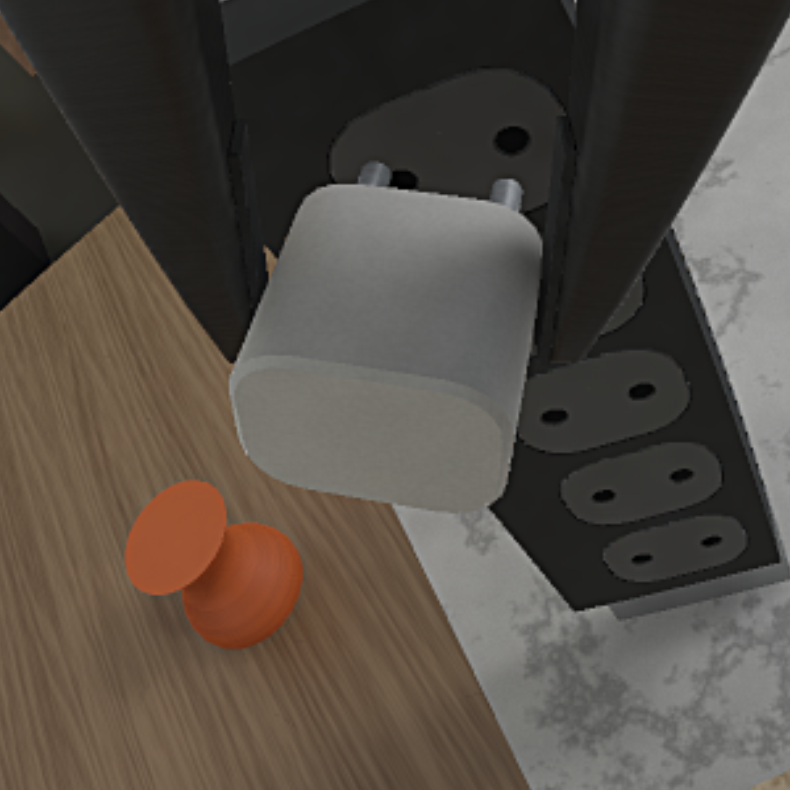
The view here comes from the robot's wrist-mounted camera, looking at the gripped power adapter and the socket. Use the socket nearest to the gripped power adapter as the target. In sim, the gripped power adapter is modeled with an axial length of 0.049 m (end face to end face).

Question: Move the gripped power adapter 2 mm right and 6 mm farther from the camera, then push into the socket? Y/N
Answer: No. Swing the gripped power adapter's rear end 13 degrees right and 4 degrees farther from the camera, pivoting on its tip. Turn it 26 degrees counterclockwise, as seen from its rear end. Then make that move, and push it straight in.
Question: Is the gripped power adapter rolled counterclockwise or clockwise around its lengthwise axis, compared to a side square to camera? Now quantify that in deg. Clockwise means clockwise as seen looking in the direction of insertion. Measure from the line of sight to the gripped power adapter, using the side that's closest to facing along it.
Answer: 11 degrees counterclockwise
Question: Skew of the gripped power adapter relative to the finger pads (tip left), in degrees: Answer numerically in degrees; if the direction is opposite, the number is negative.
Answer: -12
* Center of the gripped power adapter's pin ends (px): (442, 179)
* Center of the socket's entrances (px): (455, 162)
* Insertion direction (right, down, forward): [0.01, -0.85, 0.53]
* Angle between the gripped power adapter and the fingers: 90 degrees
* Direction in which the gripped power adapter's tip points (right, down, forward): [0.25, -0.81, 0.54]
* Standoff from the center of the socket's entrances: 10 mm
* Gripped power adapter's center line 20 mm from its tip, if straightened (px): (450, 279)
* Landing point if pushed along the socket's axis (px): (437, 136)
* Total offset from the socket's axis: 6 mm
